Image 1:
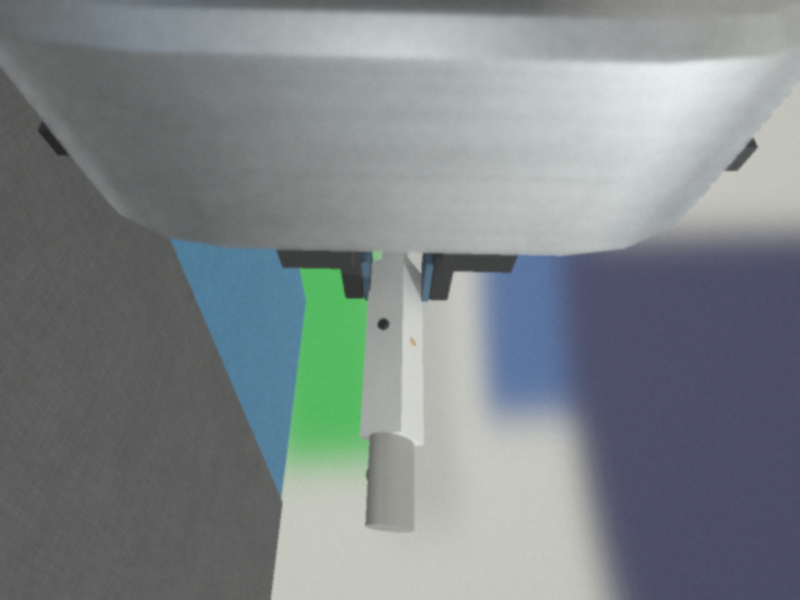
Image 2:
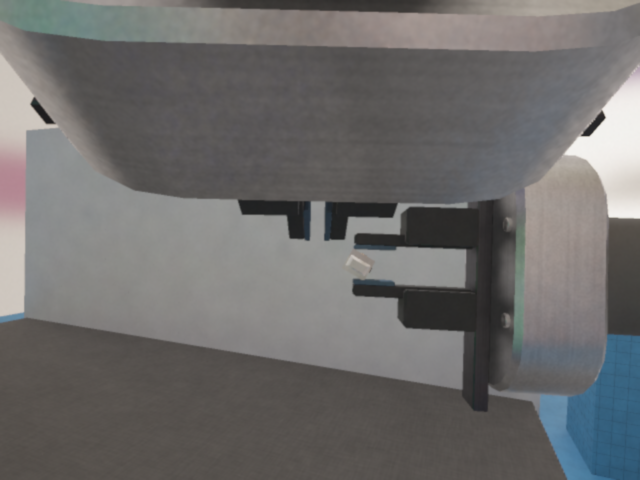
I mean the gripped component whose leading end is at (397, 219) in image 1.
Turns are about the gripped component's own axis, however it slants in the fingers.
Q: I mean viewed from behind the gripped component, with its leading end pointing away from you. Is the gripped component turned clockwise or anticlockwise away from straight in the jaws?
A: anticlockwise

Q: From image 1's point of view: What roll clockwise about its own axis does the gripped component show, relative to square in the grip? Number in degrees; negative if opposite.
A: -28

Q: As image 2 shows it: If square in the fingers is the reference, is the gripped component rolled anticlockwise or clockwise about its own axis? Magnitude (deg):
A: clockwise, 28°
